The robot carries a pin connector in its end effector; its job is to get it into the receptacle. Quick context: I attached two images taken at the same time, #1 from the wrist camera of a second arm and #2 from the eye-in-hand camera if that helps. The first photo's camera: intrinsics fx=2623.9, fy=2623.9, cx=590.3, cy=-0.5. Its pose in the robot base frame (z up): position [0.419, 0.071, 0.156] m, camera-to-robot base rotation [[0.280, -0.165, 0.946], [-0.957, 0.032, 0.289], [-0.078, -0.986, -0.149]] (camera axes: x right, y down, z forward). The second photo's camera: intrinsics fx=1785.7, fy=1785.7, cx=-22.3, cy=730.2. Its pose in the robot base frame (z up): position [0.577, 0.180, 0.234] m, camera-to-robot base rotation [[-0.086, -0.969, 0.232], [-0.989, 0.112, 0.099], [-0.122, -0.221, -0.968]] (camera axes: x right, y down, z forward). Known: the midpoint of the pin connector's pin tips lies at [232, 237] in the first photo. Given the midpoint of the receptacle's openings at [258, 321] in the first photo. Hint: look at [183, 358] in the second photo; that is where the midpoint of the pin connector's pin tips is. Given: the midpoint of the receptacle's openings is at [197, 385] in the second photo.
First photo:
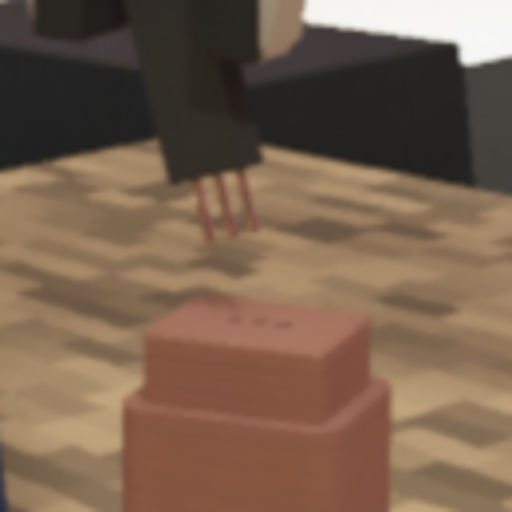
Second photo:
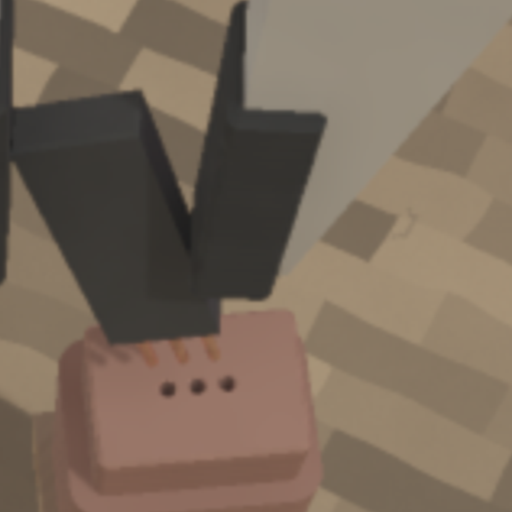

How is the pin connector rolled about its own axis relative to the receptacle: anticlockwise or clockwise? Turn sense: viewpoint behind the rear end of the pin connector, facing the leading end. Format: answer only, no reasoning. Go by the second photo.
Clockwise

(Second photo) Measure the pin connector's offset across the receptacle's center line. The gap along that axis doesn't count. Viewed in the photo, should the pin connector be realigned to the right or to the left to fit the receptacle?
Right

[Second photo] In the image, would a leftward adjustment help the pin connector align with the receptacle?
No

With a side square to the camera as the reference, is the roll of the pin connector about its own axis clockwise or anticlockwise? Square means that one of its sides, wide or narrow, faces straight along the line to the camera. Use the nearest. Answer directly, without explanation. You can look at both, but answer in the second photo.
Clockwise

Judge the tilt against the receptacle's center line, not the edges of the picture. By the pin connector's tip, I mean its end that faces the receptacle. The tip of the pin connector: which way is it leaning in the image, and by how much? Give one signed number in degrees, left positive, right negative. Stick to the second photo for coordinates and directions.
-18°

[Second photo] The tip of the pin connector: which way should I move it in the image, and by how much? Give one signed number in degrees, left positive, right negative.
18°

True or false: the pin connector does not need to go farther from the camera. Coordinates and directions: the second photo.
False

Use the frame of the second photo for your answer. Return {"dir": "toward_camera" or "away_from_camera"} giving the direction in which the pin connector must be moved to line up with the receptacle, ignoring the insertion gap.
{"dir": "away_from_camera"}
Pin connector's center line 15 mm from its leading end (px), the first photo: [194, 81]
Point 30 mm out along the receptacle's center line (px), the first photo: [260, 7]
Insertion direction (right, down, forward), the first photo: [-0.03, 0.98, 0.18]
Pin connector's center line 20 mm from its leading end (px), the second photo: [121, 223]
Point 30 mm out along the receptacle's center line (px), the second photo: [244, 201]
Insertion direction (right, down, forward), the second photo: [0.01, 0.23, 0.97]
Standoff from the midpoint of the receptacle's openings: 8 mm
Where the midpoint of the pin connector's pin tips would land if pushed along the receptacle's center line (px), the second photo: [173, 401]
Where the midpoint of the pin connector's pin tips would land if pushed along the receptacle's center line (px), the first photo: [232, 322]
